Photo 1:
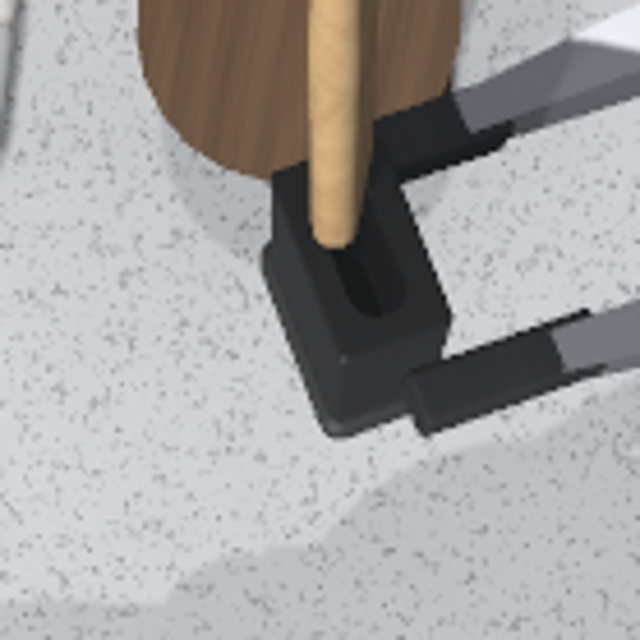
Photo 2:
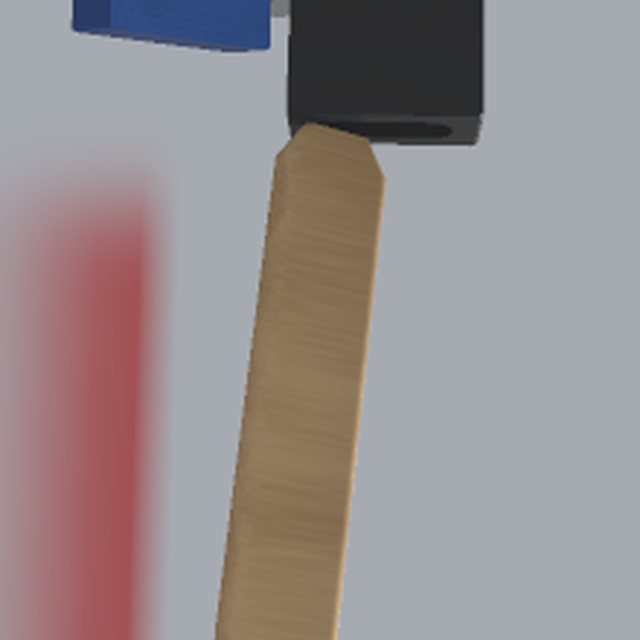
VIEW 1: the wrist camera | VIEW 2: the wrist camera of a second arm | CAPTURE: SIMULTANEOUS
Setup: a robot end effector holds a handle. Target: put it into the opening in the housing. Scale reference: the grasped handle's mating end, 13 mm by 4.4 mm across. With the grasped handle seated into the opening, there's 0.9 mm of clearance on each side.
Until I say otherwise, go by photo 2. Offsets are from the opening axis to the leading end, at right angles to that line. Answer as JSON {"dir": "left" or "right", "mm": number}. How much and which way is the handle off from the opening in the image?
{"dir": "left", "mm": 5.2}

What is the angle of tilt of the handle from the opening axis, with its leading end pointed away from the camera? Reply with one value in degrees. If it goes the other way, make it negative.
1

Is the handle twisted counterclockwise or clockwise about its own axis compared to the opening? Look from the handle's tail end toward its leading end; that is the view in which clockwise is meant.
Clockwise

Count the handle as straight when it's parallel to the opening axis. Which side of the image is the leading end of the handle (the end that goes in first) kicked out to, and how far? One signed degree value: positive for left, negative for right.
-5°
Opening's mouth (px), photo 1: (361, 246)
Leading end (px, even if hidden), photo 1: (342, 197)
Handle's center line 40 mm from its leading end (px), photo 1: (344, 48)
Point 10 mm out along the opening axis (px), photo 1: (363, 224)
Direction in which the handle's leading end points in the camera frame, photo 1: [0.05, 0.33, 0.94]
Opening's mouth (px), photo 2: (384, 130)
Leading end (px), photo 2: (335, 133)
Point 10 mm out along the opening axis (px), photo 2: (382, 221)
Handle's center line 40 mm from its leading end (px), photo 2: (291, 511)
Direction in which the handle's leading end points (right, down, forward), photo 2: [0.11, -0.95, 0.28]
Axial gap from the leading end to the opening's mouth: 0.5 mm
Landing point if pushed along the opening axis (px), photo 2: (335, 129)
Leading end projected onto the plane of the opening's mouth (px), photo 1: (342, 198)
